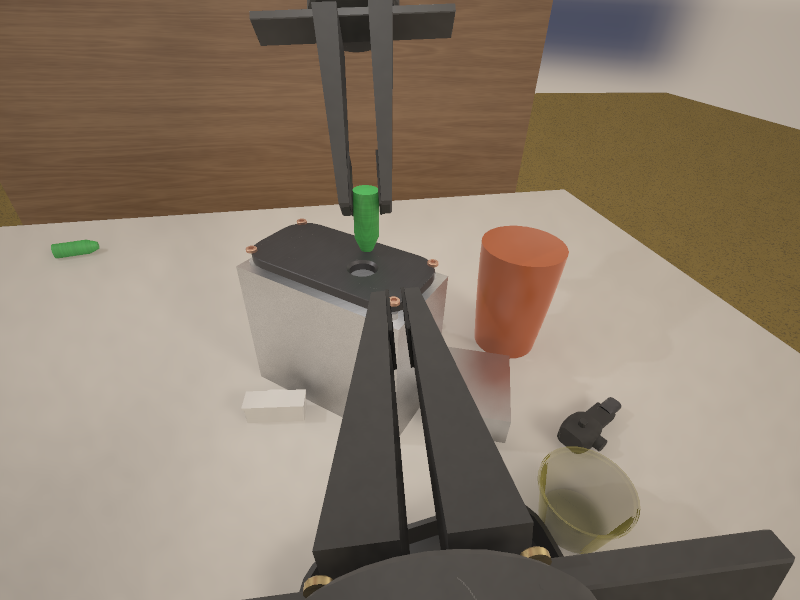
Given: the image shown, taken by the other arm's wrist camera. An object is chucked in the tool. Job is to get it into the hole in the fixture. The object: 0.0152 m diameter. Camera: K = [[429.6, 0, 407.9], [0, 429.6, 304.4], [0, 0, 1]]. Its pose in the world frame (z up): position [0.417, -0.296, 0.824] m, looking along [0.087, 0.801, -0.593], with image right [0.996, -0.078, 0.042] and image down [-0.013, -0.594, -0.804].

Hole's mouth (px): (362, 267)
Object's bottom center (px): (366, 249)
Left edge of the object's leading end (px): (360, 249)
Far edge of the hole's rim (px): (362, 261)
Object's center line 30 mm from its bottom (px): (366, 204)
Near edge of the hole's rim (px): (362, 275)
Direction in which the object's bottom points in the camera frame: [-0.04, 0.80, 0.59]
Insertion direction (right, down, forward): [-0.04, 0.80, 0.59]
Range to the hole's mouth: 25.9 cm
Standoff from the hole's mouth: 1 mm
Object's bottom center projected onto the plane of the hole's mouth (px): (366, 250)
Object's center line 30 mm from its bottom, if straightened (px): (366, 204)
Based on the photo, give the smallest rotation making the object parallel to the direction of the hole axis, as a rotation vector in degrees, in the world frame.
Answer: [0, 0, 0]
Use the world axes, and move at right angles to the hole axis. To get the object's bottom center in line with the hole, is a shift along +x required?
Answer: No
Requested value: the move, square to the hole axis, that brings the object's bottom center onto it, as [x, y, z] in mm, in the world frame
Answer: [-2.6, -21.3, 0.0]
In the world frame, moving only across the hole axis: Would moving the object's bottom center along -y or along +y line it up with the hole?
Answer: -y
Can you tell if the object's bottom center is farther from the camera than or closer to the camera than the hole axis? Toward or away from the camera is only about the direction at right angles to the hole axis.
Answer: Farther
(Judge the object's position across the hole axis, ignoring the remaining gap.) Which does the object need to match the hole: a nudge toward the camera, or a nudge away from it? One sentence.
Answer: It needs a nudge toward the camera.
